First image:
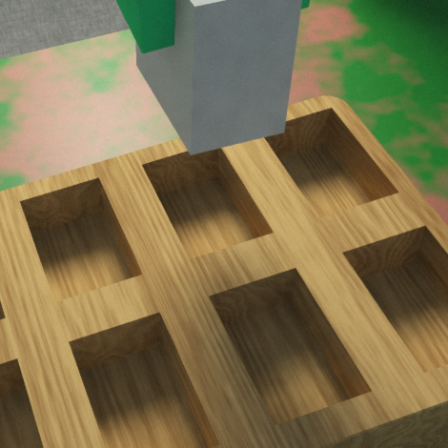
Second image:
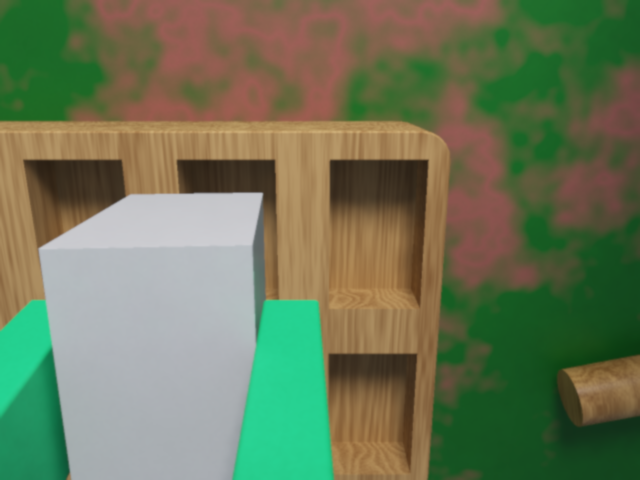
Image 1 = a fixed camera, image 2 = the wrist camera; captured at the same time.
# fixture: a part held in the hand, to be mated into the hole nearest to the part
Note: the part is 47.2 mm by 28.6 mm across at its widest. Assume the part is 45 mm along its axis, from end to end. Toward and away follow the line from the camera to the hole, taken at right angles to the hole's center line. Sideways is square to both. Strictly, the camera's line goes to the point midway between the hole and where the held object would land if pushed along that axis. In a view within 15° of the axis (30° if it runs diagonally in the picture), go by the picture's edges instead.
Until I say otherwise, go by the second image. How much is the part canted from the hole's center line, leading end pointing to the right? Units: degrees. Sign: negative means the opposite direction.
-3
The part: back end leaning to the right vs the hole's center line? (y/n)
Yes
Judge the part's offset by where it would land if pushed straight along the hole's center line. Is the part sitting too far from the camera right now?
Yes
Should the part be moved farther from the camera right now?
No
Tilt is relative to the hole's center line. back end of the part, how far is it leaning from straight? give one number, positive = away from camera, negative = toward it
-4°
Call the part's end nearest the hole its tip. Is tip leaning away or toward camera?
away
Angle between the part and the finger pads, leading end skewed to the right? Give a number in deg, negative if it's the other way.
-4
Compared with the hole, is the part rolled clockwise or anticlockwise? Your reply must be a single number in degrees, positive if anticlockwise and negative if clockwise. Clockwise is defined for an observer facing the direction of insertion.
0
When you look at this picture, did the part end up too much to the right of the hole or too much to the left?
right
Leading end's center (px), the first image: (206, 97)
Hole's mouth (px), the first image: (204, 197)
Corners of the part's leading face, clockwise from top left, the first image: (136, 65), (220, 47), (284, 132), (190, 155)
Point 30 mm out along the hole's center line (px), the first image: (202, 130)
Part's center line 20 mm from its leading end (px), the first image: (209, 38)
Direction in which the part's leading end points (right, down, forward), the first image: [0.04, 0.67, 0.74]
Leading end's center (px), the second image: (203, 295)
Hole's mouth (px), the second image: (229, 237)
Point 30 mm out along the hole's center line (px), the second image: (210, 269)
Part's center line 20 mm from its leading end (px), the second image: (189, 330)
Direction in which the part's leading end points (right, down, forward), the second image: [-0.07, -0.25, 0.96]
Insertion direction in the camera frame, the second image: [0.00, -0.29, 0.96]
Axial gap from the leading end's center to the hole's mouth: 4.4 cm
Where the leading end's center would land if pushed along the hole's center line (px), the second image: (233, 241)
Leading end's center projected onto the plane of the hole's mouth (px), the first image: (208, 198)
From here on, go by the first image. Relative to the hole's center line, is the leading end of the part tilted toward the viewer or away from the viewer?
Toward
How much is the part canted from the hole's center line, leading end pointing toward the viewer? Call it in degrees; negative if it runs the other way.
3
